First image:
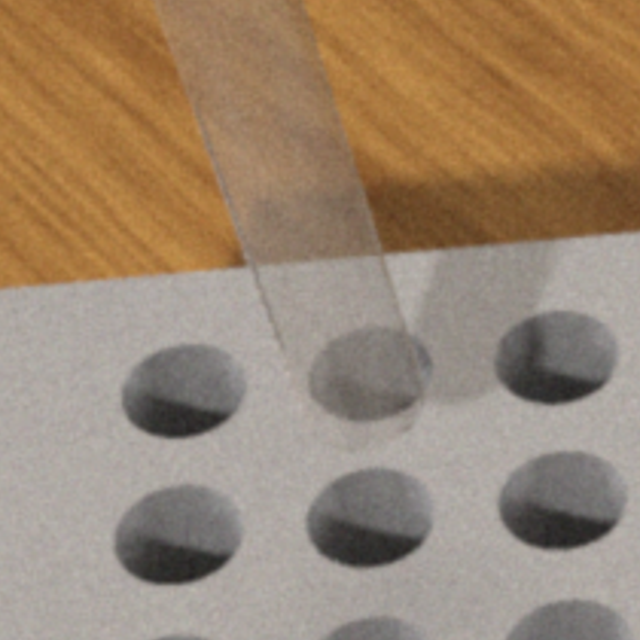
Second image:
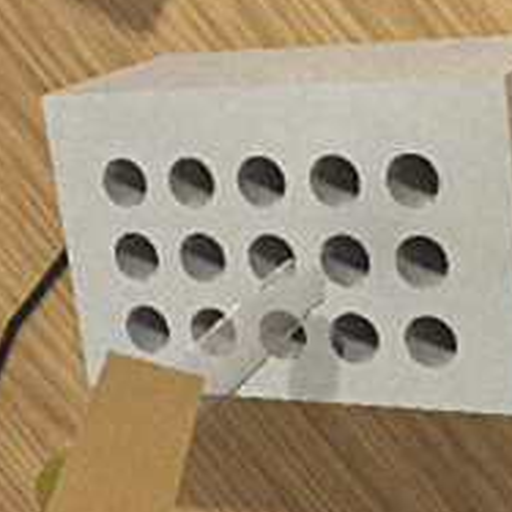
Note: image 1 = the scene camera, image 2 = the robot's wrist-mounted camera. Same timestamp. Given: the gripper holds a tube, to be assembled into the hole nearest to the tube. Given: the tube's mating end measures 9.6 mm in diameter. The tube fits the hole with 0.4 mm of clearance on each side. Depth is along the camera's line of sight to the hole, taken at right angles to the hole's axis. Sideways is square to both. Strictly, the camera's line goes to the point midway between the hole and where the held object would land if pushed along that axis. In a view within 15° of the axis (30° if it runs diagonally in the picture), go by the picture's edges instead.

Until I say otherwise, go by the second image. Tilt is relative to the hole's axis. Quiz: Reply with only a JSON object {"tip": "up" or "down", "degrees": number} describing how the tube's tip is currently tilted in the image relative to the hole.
{"tip": "up", "degrees": 3}

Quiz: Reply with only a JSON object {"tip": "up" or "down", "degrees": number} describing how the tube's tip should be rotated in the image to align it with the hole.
{"tip": "down", "degrees": 3}

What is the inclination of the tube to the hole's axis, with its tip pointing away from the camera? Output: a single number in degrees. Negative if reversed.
3

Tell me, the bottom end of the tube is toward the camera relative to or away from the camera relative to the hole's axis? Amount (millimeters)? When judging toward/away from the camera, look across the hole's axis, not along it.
Away, 0.9 mm

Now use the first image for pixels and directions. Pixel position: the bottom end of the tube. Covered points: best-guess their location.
(366, 408)

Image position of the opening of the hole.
(371, 517)

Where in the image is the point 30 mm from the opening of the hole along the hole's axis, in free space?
(308, 256)

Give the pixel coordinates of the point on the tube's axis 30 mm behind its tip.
(270, 124)

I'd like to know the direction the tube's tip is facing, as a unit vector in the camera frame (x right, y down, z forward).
[0.11, 0.59, 0.80]

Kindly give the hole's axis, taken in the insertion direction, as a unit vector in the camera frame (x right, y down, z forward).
[0.04, 0.59, 0.81]

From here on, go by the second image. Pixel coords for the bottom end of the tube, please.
(302, 282)

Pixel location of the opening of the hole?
(344, 260)

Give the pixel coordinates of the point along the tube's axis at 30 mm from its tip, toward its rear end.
(230, 353)

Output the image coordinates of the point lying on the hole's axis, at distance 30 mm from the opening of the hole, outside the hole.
(270, 321)

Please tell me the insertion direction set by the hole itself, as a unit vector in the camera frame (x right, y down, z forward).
[0.37, -0.21, 0.91]

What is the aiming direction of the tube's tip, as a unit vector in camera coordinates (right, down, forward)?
[0.30, -0.22, 0.93]

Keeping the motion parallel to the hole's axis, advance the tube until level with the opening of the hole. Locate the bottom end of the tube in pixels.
(335, 256)

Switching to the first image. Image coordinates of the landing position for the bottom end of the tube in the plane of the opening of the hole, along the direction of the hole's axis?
(393, 523)
